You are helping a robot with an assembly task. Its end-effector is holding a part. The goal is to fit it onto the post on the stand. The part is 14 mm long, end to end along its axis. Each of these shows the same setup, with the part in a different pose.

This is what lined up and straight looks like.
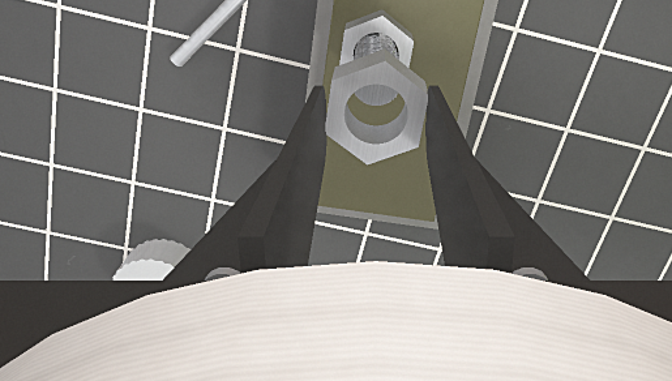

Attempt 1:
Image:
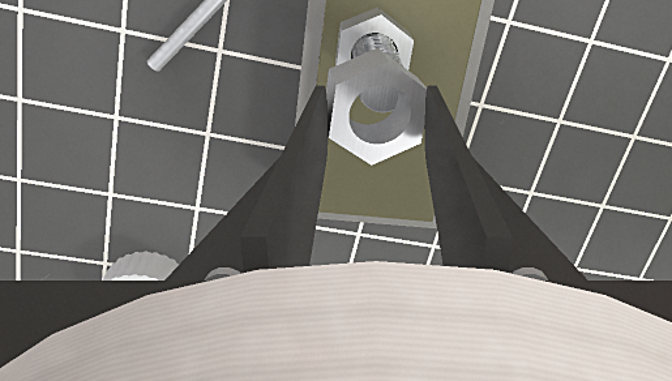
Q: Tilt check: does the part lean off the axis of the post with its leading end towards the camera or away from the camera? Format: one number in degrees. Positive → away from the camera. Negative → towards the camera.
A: -2.3

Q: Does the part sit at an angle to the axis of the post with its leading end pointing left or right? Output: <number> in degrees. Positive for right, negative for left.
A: -7.4

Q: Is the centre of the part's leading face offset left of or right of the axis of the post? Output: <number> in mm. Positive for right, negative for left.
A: -5

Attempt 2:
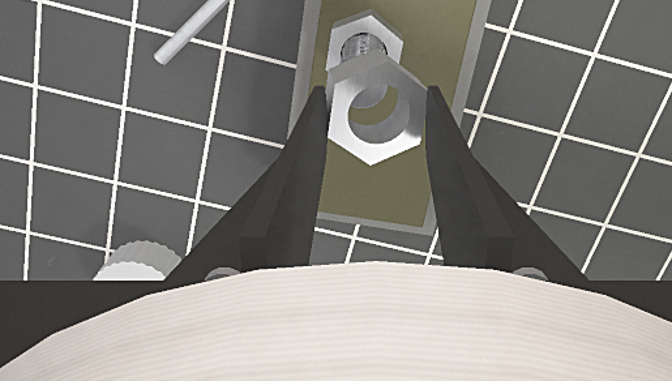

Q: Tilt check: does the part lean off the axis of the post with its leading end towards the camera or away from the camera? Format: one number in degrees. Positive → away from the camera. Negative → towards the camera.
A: -0.5

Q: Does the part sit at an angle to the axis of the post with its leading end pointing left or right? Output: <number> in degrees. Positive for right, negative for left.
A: -11.6

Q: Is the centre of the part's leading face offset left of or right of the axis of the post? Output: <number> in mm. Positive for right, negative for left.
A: 2

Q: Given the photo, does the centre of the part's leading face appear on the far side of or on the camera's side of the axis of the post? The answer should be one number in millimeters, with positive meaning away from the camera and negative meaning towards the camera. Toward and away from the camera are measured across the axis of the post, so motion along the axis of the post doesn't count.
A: 1

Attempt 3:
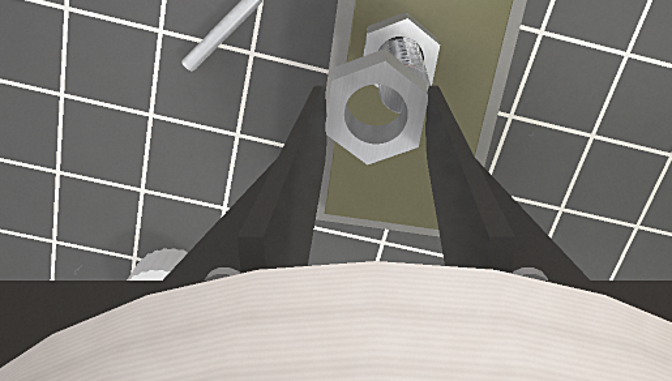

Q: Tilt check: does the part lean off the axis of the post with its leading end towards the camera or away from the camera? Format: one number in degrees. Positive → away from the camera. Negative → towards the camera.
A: 0.0

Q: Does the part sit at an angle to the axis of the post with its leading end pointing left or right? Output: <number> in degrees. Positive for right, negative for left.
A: 0.0

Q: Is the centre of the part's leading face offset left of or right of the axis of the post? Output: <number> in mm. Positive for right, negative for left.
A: -9

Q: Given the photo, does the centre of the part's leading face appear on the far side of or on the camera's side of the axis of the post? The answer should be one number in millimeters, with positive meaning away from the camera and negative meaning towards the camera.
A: 0

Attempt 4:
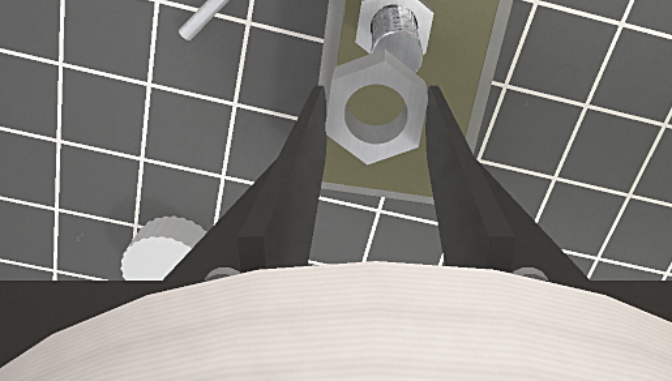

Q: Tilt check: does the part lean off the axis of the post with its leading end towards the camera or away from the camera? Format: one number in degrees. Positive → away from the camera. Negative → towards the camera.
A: 2.4

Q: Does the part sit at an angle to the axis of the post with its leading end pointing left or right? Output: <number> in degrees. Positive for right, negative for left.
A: -0.3

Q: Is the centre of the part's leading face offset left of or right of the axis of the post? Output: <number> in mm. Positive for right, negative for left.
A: -7

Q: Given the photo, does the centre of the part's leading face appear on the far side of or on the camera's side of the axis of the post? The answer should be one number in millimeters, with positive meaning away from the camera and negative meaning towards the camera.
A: 9

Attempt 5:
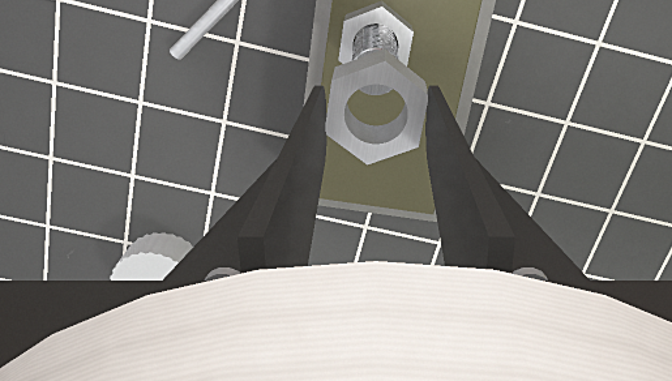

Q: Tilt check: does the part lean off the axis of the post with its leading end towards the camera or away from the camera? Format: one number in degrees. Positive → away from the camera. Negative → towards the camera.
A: 0.0

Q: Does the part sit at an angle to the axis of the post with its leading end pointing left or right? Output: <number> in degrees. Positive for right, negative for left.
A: 0.0

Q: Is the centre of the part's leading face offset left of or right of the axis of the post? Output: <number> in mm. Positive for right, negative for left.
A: 0

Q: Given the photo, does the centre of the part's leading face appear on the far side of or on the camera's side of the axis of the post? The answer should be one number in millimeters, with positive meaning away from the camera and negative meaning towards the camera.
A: 3

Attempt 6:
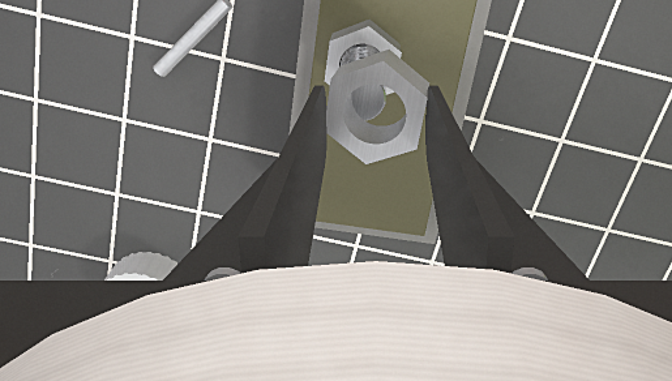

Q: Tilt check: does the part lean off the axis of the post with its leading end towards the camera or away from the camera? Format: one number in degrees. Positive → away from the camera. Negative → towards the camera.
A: 0.1

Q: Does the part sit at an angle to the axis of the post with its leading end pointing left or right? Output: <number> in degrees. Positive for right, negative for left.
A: 7.4

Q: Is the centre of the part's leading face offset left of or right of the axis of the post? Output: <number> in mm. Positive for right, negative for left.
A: 6

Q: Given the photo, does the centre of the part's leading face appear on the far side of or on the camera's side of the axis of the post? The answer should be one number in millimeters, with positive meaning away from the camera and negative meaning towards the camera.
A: -2

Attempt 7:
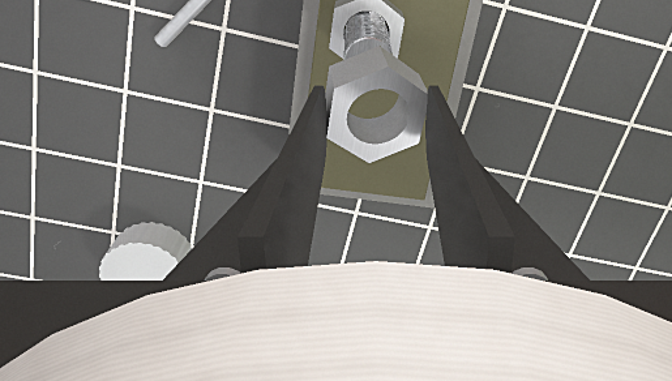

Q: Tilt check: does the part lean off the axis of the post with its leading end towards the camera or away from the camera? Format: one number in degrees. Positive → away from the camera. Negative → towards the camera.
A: -8.6

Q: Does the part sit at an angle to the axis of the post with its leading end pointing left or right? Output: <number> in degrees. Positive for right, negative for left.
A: -7.0

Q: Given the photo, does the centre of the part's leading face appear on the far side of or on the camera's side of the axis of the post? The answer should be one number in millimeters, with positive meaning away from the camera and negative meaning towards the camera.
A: 4
